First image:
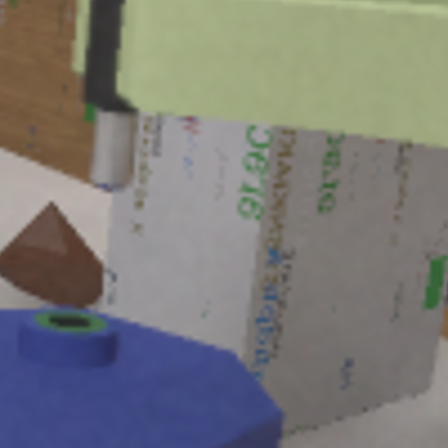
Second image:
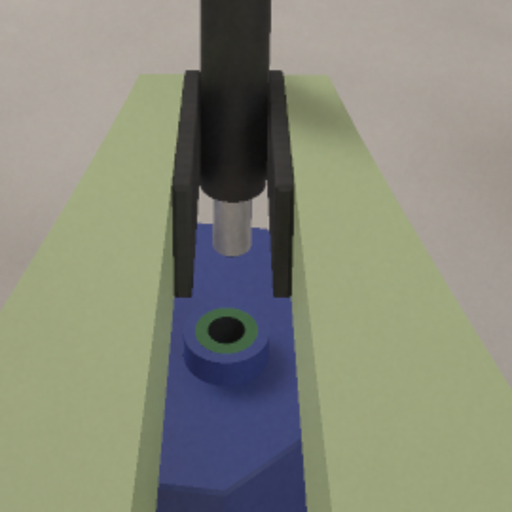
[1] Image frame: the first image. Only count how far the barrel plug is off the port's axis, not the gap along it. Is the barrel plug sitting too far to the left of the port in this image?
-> No
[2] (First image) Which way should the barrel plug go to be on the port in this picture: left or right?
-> left
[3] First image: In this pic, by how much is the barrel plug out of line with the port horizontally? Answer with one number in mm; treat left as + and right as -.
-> -3.6 mm
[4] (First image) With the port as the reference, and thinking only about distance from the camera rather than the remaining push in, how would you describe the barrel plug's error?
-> Further from the camera than the target
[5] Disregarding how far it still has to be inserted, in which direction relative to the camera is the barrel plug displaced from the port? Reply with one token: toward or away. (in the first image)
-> away
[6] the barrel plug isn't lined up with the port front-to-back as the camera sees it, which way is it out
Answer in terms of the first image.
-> back, away from the camera
